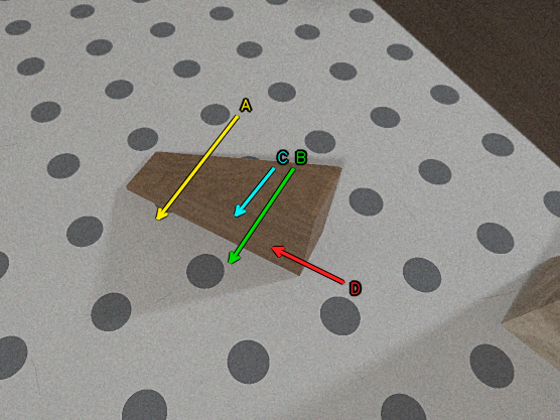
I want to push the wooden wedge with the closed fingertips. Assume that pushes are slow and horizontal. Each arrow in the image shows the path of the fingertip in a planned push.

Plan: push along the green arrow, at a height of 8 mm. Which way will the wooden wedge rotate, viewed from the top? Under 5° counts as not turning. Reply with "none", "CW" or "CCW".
CW

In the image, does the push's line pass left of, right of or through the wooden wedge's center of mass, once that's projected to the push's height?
Right of it

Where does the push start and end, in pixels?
From (293, 169) to (230, 261)
